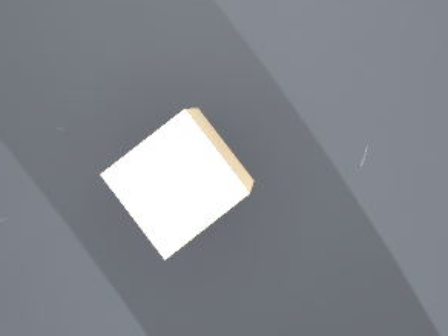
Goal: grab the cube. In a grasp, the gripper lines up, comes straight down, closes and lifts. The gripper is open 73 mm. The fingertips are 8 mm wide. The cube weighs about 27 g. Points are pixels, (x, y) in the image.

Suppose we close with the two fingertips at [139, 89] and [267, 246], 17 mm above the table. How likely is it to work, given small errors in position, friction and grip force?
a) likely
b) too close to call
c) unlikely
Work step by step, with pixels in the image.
Way in: clear.
The fingers overlap it by 18 mm from their tips.
Width at the pads: 35 mm
Once gripped, the pads press on it head-on.
Weight: about 27 g
Center of mass: [182, 177], 8 mm horizontally from the middle of where it's gripped
The pads can hold that.
Answer: a
